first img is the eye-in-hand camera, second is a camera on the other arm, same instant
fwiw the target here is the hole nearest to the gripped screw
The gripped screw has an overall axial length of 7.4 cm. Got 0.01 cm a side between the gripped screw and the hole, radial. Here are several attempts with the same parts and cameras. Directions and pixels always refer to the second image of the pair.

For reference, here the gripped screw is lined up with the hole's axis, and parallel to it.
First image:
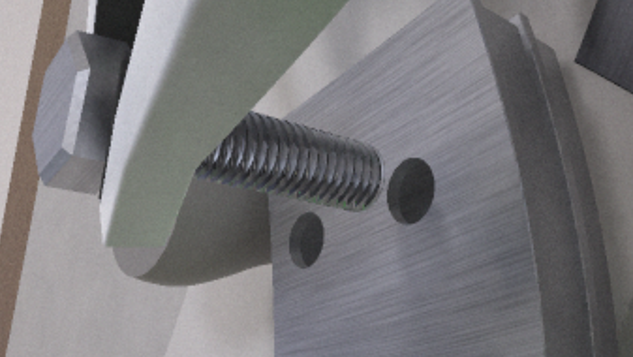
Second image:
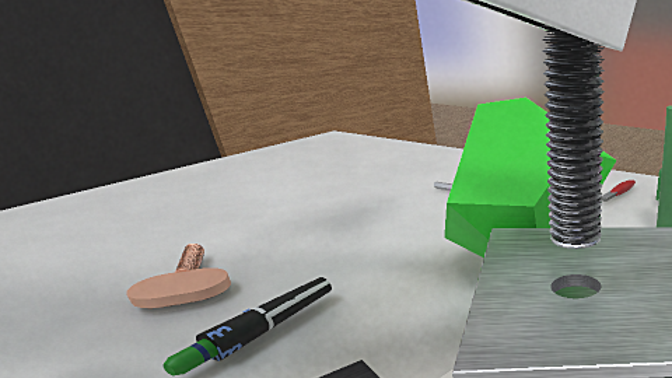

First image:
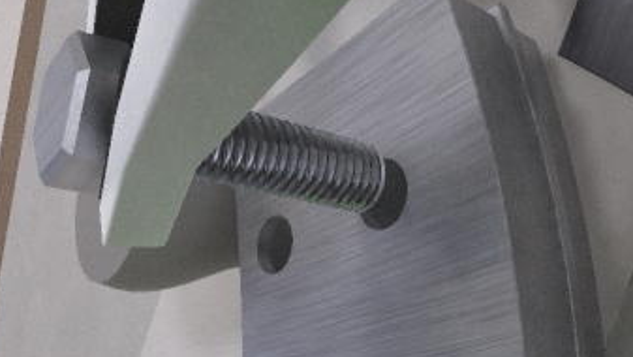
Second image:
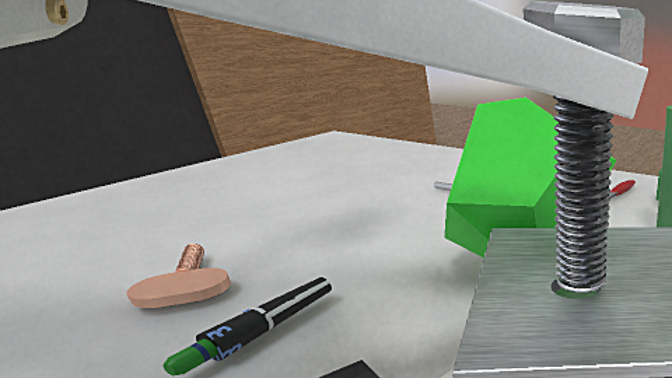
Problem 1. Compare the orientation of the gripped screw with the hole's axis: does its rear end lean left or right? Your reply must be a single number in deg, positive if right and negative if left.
1
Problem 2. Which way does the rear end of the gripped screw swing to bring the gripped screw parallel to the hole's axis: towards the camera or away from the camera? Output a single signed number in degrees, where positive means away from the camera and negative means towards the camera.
1
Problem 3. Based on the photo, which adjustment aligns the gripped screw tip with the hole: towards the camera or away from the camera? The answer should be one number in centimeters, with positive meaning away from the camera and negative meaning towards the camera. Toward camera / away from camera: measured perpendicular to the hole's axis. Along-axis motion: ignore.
0.36
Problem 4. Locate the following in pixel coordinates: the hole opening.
(576, 286)
